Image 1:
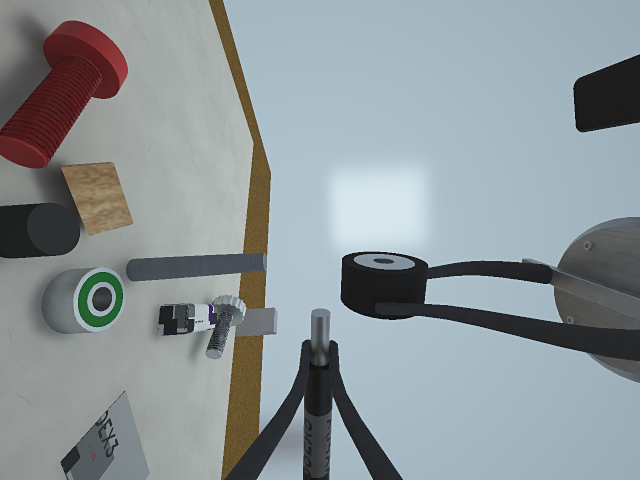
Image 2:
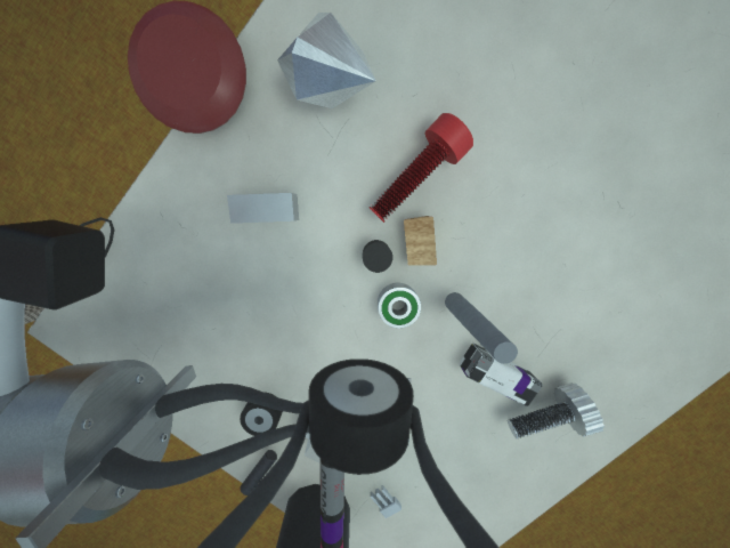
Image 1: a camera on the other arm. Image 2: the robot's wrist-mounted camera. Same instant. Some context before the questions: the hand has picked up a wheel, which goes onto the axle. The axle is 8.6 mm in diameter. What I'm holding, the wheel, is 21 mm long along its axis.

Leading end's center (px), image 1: (380, 301)
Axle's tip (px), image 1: (320, 312)
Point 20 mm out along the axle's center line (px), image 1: (322, 269)
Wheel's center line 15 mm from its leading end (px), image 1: (382, 272)
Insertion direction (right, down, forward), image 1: [-0.02, 0.98, 0.20]
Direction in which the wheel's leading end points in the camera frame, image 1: [-0.02, 0.98, 0.20]
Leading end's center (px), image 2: (359, 430)
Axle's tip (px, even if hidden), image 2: (333, 383)
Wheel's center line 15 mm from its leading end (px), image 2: (360, 400)
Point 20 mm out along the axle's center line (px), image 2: (333, 347)
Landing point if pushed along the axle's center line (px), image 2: (359, 431)
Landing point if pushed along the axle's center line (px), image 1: (380, 301)
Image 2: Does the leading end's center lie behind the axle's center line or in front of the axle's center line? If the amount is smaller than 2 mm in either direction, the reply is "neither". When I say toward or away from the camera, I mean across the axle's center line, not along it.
In front
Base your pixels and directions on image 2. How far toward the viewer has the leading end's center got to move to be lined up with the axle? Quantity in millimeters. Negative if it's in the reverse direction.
-30.3
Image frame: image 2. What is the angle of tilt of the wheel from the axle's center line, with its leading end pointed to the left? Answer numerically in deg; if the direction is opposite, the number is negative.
0
